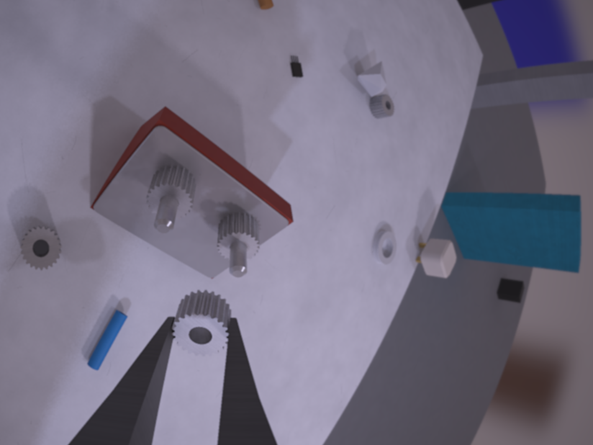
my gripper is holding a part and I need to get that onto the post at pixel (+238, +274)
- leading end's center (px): [204, 311]
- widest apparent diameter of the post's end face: 11 px
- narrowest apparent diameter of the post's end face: 7 px
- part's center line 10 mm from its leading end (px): [202, 324]
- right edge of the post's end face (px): [243, 274]
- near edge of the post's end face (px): [238, 270]
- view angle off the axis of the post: 51.0°
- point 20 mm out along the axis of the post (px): [238, 302]
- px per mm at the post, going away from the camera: 1.1
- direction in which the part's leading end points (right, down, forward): [0.00, -0.45, 0.89]
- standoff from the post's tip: 34.1 mm
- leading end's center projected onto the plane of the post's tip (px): [208, 260]

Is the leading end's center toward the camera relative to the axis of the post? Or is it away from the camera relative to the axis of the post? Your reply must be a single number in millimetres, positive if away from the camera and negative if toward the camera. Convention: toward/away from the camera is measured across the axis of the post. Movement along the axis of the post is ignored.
-10.6

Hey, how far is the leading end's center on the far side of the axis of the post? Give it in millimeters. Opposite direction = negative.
-10.6

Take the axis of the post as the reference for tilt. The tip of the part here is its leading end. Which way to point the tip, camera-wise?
Toward the camera.

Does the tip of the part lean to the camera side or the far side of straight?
It leans to the far side, by 19.8°.

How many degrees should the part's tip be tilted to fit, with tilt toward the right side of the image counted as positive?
-3.0°

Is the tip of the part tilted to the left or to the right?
The tip is tilted to the right.
